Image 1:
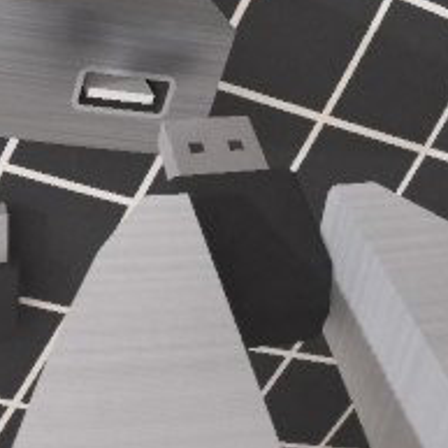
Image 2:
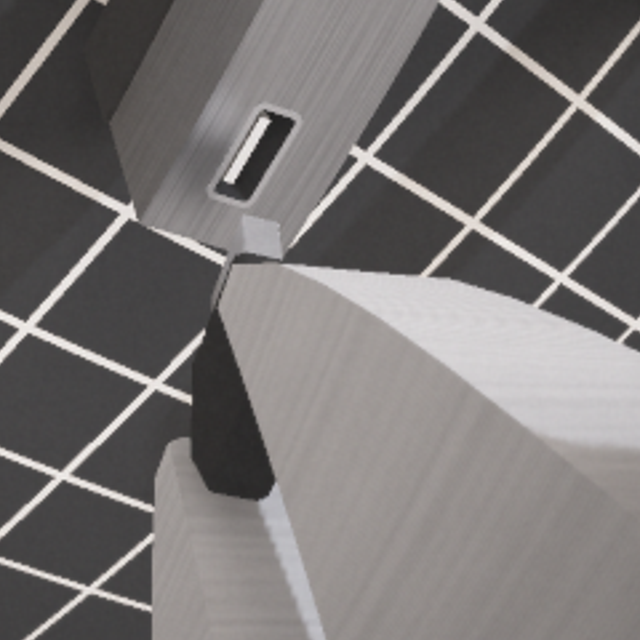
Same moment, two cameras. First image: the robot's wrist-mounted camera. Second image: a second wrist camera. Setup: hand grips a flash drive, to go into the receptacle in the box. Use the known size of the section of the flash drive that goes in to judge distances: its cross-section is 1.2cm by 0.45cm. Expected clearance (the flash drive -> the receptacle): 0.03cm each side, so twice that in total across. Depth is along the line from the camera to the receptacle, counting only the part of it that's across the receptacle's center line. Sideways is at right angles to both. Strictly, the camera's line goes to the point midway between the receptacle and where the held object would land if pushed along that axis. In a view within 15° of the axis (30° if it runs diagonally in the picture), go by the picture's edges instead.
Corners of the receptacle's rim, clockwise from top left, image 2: x=261, y=107, x=297, y=120, x=247, y=203, x=211, y=191
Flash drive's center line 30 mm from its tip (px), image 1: x=263, y=307
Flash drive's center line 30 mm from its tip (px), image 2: x=255, y=426
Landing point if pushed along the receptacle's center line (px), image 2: x=226, y=212
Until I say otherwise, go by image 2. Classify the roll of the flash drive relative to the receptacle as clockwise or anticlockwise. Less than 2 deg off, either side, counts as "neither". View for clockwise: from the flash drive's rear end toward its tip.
Anticlockwise
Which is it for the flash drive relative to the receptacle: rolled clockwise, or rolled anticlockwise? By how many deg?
Anticlockwise, 11 deg
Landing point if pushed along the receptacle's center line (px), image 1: x=181, y=95
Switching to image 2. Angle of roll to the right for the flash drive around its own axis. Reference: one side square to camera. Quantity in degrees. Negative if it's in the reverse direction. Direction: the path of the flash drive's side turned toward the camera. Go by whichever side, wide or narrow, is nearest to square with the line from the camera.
+21
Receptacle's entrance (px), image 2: x=254, y=156
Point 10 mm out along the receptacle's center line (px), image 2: x=276, y=203
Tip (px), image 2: x=244, y=259
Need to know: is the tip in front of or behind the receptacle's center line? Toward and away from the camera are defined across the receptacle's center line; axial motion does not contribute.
Behind
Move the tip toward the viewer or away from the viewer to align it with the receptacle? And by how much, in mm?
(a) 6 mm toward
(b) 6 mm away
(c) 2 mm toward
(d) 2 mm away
a
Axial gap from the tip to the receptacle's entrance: 10 mm
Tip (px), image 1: x=202, y=129
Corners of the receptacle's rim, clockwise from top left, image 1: x=85, y=71, x=171, y=81, x=160, y=113, x=76, y=104
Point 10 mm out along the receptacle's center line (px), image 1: x=142, y=128
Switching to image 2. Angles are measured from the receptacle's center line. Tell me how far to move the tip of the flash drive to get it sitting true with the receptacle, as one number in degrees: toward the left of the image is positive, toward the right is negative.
9°
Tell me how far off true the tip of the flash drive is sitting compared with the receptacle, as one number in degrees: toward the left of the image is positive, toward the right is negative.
-9°
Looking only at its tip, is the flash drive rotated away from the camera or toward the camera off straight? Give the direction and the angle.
Away from the camera, 10°
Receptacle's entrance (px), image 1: x=124, y=93
